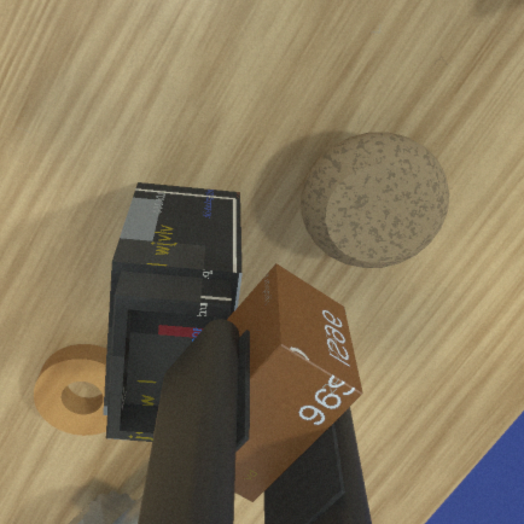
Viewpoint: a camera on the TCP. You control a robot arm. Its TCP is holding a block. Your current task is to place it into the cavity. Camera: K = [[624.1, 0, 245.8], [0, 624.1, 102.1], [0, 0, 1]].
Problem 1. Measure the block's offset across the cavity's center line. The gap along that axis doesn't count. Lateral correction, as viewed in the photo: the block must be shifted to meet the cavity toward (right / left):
Left

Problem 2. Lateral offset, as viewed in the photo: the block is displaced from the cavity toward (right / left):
Right

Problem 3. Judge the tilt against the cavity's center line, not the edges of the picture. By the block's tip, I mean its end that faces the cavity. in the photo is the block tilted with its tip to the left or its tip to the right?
right

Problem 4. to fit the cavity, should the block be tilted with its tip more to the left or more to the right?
left

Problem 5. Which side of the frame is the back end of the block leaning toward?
Left

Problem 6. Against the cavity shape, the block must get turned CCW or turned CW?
CCW

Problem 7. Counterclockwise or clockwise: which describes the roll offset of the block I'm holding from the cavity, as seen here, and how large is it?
Clockwise, 29.3°.

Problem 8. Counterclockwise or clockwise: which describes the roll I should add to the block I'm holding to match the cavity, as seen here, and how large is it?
Counterclockwise, 29.3°.

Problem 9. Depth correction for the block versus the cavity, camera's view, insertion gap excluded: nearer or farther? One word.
farther

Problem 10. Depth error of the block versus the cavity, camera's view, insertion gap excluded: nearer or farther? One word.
nearer
